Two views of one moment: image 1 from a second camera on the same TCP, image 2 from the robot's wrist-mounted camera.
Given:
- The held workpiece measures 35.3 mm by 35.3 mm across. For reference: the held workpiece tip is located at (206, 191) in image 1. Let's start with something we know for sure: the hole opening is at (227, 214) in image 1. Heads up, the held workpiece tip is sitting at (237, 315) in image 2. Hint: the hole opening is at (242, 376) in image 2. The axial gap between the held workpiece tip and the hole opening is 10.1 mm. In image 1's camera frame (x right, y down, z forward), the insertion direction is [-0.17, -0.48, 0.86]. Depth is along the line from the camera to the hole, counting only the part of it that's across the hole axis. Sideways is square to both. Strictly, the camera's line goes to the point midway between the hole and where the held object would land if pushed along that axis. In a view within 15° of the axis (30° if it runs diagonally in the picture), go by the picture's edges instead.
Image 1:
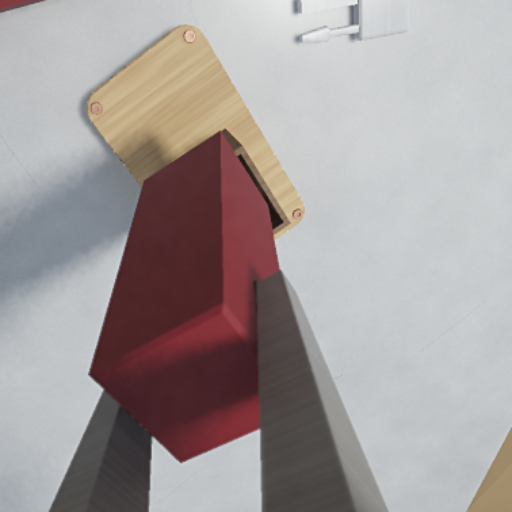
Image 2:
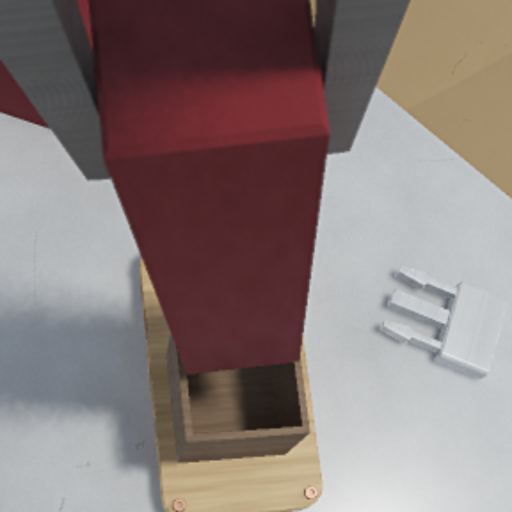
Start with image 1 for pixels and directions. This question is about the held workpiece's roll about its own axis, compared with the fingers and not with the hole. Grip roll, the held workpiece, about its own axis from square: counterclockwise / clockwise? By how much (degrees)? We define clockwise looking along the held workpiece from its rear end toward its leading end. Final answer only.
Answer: 0°

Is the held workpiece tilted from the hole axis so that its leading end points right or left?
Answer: right

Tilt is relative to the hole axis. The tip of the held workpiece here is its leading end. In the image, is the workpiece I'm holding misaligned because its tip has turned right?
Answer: Yes

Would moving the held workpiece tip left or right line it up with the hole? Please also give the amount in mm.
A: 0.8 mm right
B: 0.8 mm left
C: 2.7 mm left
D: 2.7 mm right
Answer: D

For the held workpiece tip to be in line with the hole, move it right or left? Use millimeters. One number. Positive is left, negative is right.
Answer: -2.7

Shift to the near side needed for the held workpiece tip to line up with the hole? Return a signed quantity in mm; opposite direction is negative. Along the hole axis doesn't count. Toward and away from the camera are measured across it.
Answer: -16.7

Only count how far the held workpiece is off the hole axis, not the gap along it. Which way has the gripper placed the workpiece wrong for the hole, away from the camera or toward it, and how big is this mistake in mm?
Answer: Toward the camera, 16.7 mm.

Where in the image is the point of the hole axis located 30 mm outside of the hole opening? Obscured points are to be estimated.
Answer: (242, 239)

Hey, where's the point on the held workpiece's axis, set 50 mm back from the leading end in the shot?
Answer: (204, 253)

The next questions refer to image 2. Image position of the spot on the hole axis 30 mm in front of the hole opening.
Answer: (259, 344)

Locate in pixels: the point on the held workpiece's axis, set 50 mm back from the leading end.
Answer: (228, 240)

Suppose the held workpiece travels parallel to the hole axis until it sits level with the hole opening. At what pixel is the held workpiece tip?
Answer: (232, 327)

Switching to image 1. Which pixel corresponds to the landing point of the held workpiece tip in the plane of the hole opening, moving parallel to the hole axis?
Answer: (202, 184)
